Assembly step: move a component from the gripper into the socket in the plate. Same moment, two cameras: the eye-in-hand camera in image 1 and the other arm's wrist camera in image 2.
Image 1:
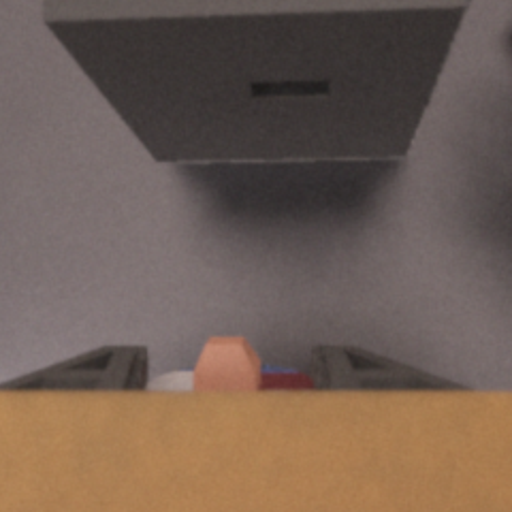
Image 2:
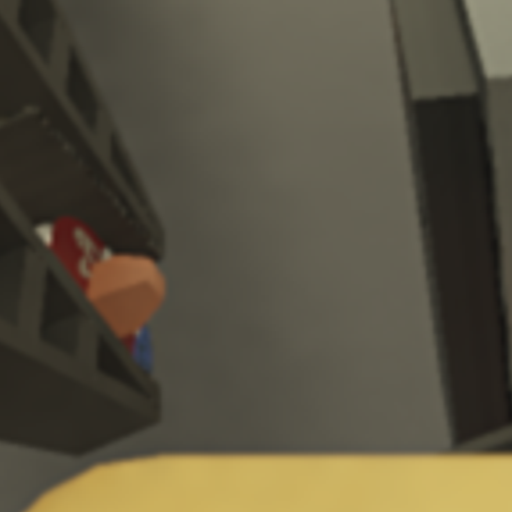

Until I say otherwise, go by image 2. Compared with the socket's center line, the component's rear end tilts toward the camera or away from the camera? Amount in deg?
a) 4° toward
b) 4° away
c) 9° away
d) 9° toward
c
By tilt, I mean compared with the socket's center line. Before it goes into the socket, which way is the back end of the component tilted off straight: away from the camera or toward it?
The back end is tilted 9° away from the camera.
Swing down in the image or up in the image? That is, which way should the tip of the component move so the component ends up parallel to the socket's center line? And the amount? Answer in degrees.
16° down
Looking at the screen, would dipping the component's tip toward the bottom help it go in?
Yes
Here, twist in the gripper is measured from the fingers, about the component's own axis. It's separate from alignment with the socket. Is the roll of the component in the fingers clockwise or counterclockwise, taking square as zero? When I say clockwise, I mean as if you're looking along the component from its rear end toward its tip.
counterclockwise
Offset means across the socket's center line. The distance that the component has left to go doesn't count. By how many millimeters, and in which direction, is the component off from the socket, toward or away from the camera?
10.1 mm away from the camera
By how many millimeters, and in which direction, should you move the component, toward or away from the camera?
10.1 mm toward the camera
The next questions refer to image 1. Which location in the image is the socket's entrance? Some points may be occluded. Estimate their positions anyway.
(289, 90)
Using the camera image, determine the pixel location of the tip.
(225, 340)
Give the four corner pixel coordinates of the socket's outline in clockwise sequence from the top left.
(250, 83), (328, 80), (327, 96), (254, 98)
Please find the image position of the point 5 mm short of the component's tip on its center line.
(227, 381)
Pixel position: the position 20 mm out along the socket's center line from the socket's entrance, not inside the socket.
(290, 274)
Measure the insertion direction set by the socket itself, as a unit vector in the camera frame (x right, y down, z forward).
[0.00, -1.00, 0.00]
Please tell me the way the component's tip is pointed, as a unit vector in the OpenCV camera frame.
[-0.05, -0.95, -0.31]
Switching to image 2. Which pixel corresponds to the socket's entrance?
(425, 235)
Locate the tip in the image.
(156, 279)
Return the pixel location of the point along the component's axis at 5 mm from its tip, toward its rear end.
(111, 299)
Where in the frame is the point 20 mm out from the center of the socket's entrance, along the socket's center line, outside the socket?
(214, 260)
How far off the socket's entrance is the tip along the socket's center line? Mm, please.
27.0 mm
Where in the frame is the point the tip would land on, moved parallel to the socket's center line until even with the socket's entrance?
(425, 248)
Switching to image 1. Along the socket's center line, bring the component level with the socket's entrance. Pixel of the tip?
(225, 108)
